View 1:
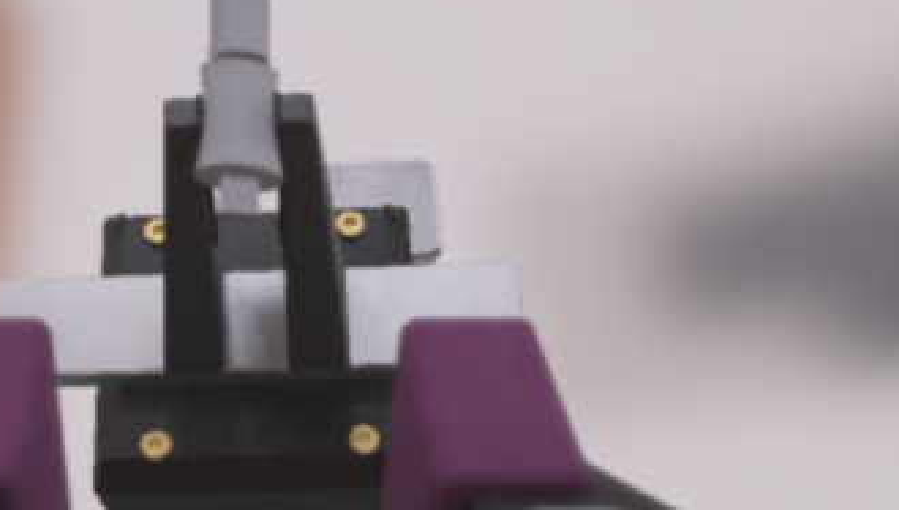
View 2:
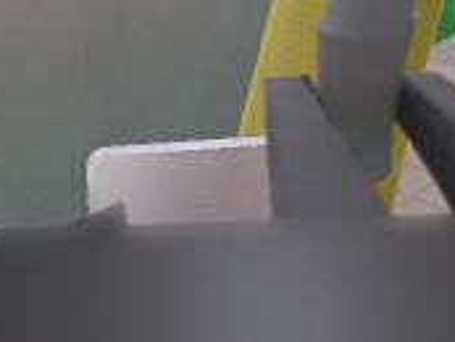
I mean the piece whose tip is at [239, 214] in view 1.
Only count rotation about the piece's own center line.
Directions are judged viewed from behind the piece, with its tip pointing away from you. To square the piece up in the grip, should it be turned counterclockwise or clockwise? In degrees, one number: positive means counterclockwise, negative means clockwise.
-10
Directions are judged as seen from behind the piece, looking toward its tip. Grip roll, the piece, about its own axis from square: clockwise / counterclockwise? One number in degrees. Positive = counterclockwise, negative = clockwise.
+10
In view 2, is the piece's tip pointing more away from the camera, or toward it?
Away
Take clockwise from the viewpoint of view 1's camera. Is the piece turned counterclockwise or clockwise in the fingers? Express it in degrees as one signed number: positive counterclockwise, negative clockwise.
-10
